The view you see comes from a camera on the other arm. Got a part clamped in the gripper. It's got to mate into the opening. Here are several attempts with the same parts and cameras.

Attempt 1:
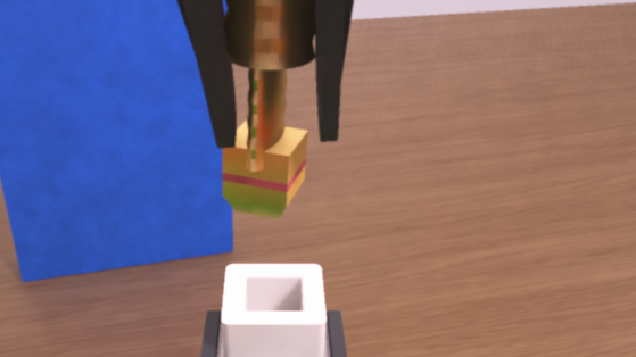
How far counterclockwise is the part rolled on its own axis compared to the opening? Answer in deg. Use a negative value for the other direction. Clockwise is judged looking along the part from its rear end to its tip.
-18
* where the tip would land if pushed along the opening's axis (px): (264, 305)

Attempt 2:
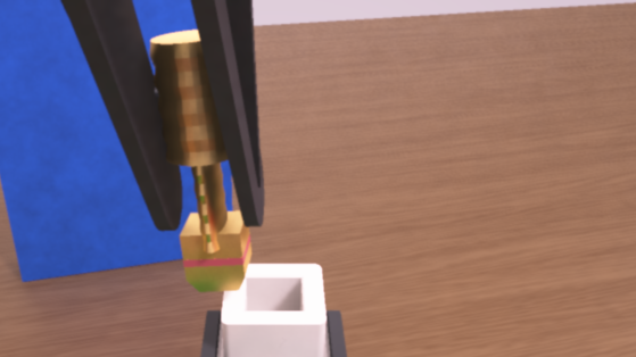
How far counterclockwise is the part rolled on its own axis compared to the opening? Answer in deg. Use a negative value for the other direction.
-4
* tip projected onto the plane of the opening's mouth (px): (222, 292)

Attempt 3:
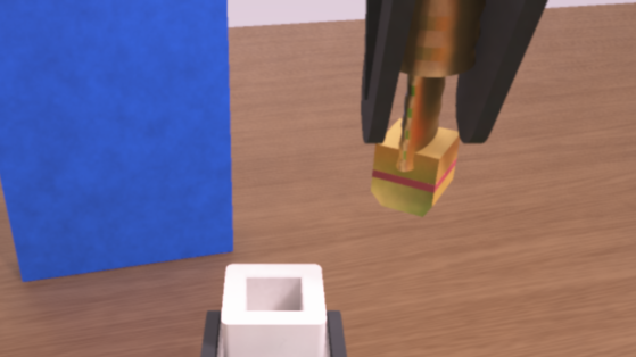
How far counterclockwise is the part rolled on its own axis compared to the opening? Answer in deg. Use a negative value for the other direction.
-29
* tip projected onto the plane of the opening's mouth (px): (397, 293)

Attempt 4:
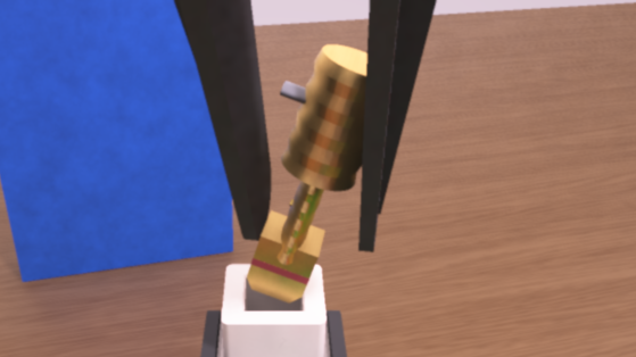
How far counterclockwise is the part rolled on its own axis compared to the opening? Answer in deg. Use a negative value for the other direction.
-10
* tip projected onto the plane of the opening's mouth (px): (273, 292)

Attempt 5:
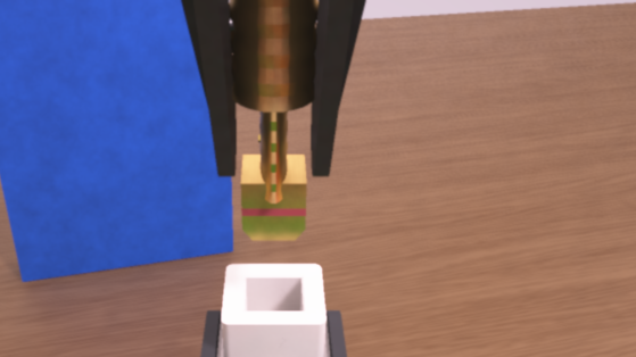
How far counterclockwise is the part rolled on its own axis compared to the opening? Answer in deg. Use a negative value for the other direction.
0
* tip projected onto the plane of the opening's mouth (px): (273, 292)

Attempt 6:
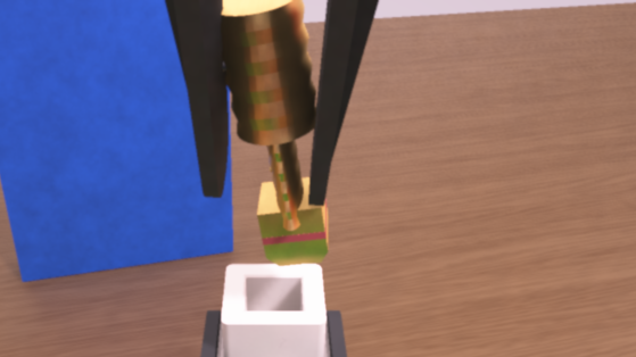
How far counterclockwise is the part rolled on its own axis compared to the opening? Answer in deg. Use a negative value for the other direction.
-4
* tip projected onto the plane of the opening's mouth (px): (299, 298)

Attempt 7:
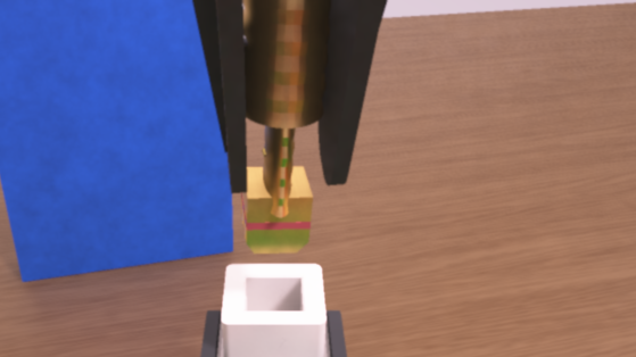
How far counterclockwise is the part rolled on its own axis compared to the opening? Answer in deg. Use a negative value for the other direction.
7
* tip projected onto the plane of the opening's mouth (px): (273, 297)

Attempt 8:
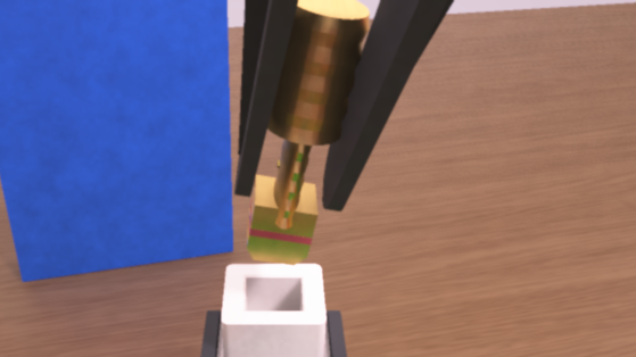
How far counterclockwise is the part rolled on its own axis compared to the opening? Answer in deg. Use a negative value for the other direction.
0
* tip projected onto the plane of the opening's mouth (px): (273, 292)
